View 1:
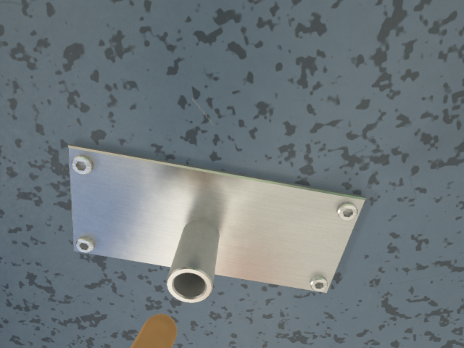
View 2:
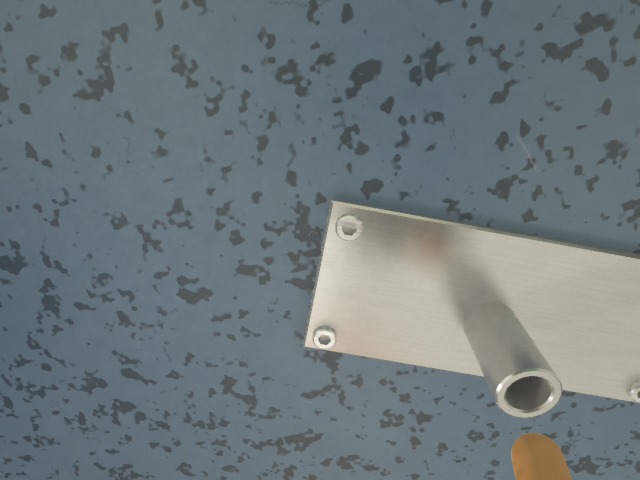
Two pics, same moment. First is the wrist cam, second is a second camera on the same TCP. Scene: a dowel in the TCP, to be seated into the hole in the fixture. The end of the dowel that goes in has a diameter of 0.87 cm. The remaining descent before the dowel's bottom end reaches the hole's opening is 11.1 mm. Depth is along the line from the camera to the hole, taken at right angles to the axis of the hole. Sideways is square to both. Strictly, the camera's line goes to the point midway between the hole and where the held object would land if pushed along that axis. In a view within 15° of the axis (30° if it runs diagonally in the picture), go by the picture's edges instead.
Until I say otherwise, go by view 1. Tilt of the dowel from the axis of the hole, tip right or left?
Right
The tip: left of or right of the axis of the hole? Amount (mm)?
3.9 mm left
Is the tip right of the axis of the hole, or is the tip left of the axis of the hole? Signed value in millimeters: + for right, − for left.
-3.9
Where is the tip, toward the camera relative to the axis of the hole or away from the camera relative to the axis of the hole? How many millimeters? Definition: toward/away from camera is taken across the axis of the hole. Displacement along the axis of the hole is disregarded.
1.3 mm away
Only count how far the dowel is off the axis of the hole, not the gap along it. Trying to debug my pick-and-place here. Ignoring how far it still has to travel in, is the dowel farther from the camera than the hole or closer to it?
Farther
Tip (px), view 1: (166, 318)
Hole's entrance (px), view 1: (189, 286)
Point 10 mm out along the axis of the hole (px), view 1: (182, 314)
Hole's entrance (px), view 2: (529, 394)
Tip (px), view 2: (531, 439)
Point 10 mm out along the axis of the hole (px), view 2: (551, 434)
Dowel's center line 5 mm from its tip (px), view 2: (538, 462)
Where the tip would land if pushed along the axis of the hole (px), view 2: (509, 395)
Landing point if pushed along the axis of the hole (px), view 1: (175, 286)
